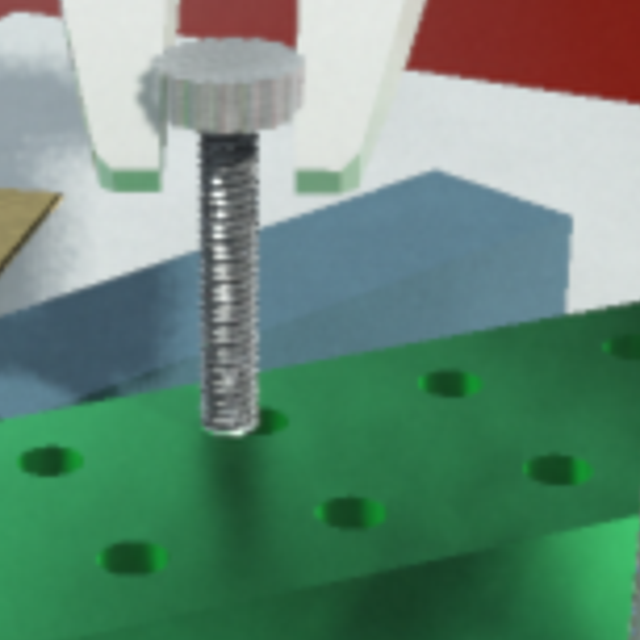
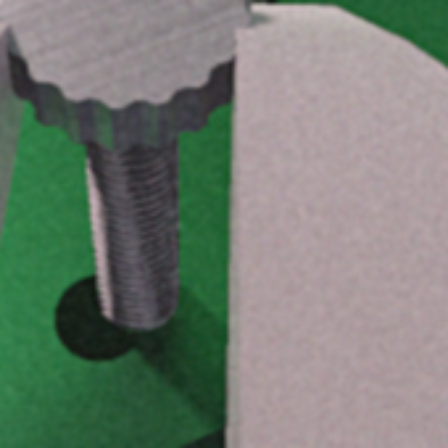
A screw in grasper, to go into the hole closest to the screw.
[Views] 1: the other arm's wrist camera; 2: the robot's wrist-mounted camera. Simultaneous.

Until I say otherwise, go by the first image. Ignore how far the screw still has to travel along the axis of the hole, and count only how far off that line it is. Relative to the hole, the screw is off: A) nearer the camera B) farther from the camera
A

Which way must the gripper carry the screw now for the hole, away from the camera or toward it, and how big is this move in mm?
Away from the camera, 1 mm.
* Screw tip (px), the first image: (228, 424)
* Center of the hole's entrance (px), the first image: (255, 421)
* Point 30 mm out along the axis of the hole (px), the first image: (257, 135)
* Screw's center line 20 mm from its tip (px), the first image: (228, 237)
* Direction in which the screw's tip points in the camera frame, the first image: [0.03, 0.85, 0.53]
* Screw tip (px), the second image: (139, 294)
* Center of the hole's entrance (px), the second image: (101, 317)
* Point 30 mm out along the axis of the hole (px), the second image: (82, 94)
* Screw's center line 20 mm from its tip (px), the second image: (132, 154)
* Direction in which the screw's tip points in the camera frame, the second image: [-0.04, 0.63, 0.77]
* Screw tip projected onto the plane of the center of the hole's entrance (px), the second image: (139, 297)
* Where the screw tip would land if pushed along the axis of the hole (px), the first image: (228, 427)
